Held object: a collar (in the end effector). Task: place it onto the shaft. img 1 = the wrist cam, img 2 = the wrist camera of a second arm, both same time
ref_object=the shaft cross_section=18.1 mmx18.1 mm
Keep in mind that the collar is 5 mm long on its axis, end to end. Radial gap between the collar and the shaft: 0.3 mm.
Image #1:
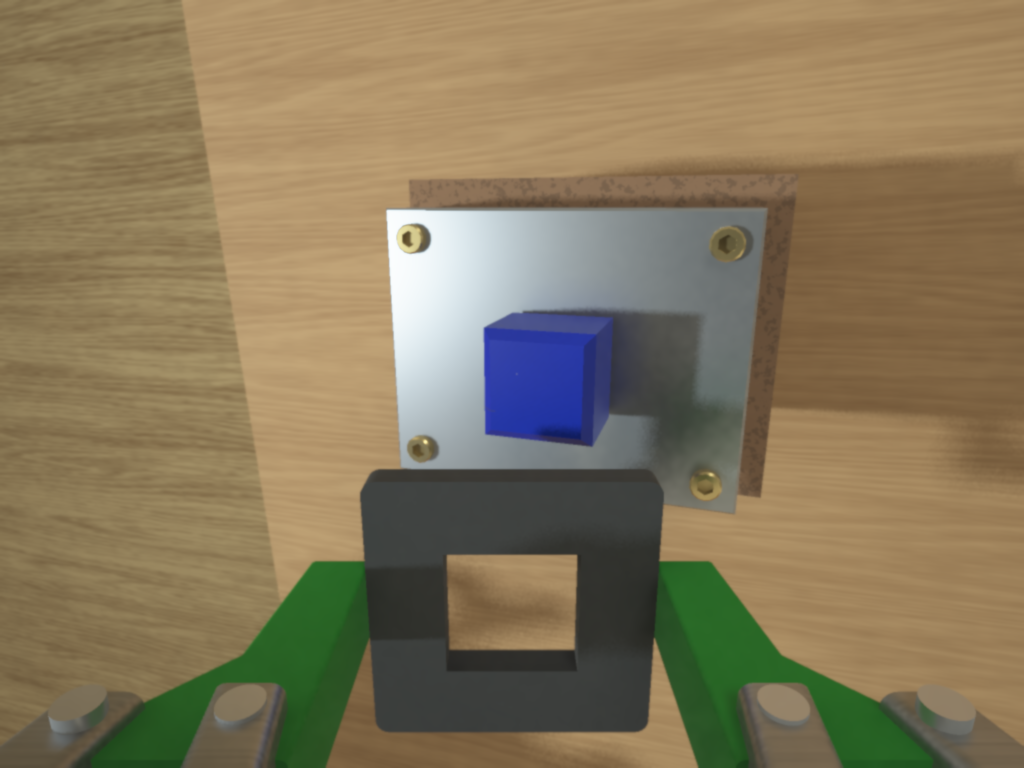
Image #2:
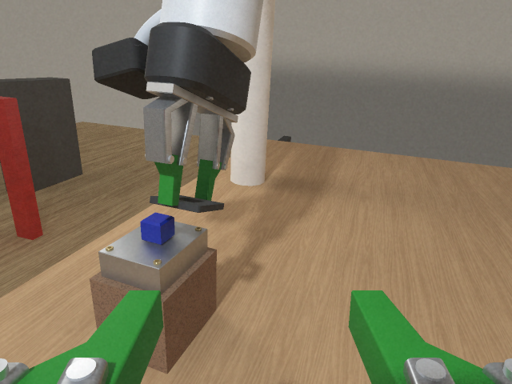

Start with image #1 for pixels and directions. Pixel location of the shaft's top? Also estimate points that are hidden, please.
[535, 389]
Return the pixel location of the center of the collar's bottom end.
[511, 595]
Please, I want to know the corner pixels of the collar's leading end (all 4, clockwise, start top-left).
[366, 467], [657, 467], [641, 708], [382, 708]
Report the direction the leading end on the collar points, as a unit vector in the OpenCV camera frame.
[0.00, -0.26, 0.96]
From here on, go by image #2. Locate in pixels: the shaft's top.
[157, 217]
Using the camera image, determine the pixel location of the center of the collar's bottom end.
[188, 206]
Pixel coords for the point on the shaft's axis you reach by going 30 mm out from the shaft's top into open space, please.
[155, 180]
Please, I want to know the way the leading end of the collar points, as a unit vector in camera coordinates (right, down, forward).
[-0.15, 0.99, 0.06]
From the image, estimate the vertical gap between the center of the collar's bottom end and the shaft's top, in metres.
0.0146 m
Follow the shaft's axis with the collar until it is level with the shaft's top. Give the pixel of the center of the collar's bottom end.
[188, 224]
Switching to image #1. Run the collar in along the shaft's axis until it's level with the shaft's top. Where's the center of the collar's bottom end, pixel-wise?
[539, 545]
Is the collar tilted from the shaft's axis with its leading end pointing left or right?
Left
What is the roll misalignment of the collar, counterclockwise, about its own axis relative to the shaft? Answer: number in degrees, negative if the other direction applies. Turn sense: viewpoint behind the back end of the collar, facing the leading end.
0
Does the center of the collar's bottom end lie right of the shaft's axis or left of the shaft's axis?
Right
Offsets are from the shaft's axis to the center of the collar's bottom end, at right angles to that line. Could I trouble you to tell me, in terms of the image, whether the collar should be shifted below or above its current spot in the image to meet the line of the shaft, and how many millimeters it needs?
Above, 27.1 mm
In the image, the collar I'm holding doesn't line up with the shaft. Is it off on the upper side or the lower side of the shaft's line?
lower
